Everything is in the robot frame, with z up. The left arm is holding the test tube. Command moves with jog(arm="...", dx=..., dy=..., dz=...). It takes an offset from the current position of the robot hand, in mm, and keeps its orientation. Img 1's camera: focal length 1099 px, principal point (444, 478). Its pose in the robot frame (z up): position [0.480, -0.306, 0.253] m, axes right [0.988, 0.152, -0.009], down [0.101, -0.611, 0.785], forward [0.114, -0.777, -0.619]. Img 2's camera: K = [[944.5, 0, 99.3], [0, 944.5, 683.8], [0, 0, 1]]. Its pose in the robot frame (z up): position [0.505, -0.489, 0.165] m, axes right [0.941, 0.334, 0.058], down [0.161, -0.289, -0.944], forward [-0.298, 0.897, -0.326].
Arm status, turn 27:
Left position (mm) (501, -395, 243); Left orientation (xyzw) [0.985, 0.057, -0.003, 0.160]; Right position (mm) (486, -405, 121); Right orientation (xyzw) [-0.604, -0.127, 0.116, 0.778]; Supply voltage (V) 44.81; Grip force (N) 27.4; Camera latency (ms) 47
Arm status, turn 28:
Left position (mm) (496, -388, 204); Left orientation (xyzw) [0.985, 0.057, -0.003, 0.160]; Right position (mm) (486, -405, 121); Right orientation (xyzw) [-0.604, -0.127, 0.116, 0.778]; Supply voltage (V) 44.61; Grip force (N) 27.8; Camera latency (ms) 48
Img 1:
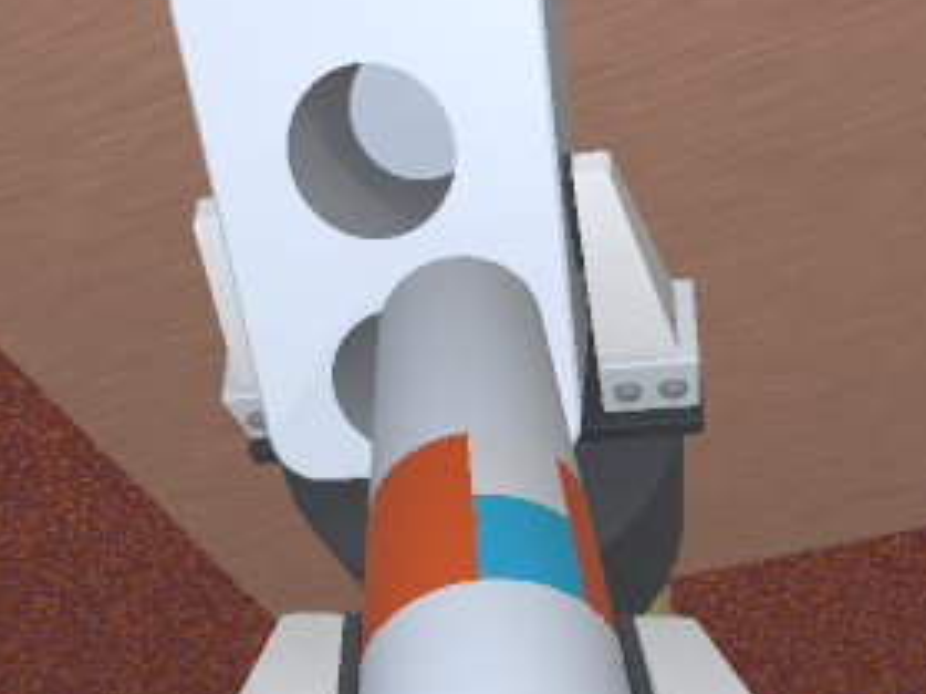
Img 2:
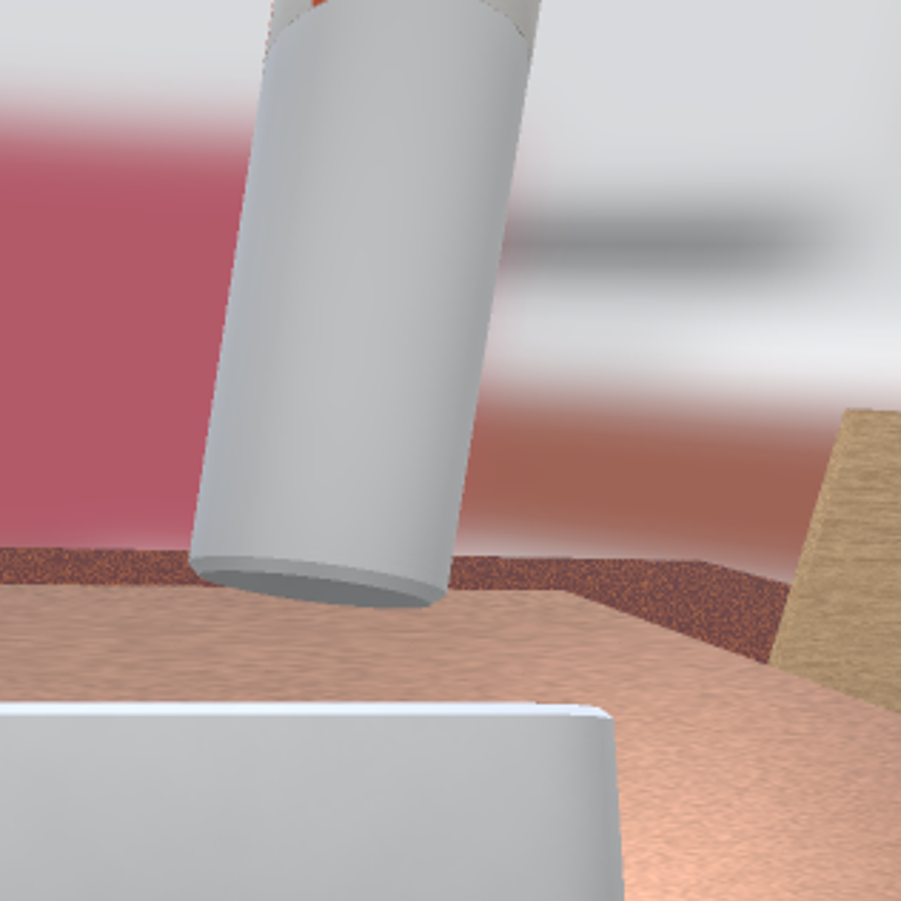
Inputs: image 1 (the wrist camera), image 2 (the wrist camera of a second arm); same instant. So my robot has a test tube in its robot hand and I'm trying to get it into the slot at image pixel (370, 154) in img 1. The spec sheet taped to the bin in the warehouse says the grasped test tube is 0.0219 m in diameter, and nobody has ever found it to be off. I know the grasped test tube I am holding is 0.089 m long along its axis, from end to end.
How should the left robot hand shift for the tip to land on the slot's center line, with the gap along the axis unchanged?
jog(arm="left", dx=-17, dy=15, dz=-10)
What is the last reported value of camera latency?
48 ms
